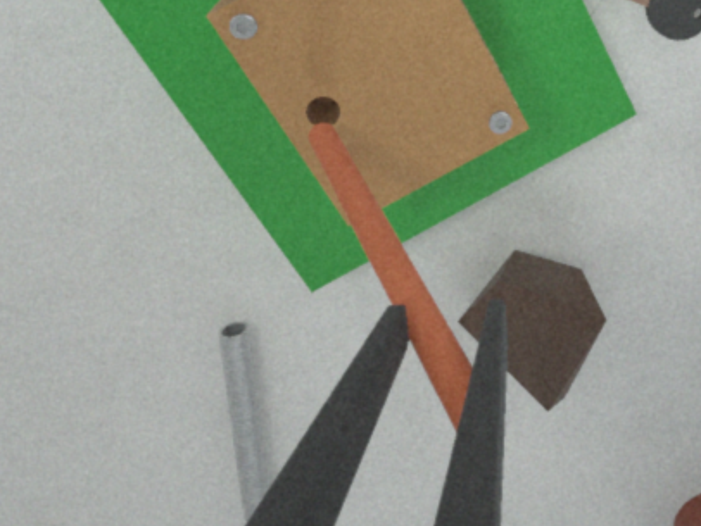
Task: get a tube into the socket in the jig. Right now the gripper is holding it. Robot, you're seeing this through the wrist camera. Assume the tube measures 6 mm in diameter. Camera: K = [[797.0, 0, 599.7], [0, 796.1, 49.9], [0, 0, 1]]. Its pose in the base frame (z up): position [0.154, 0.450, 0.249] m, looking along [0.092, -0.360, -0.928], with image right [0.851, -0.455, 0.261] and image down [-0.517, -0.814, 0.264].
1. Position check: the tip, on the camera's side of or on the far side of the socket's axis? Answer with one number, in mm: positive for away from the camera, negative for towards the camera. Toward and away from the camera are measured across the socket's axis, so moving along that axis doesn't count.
2.8
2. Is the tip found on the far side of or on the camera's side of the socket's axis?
Far side
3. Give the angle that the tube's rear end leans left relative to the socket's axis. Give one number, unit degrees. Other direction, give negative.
-16.5
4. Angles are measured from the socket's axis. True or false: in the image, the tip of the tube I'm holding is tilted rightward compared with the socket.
False
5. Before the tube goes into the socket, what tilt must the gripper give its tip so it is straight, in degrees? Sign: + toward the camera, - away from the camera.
-2.4°
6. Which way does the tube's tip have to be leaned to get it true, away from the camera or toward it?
Away
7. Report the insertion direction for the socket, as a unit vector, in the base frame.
[0.00, 0.00, -1.00]
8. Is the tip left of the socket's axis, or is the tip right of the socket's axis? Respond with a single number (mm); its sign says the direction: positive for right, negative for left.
0.6
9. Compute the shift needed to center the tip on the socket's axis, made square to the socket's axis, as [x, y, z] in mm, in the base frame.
[1.4, 2.5, 0.0]
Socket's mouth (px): [323, 112]
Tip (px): [322, 135]
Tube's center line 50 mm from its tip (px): [388, 256]
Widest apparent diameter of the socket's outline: 35 px
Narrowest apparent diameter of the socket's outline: 31 px
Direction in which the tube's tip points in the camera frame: [-0.51, -0.34, 0.79]
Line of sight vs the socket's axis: 19.8°
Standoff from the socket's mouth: 7.4 mm
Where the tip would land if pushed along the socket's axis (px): [324, 123]
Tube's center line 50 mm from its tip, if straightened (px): [303, 245]
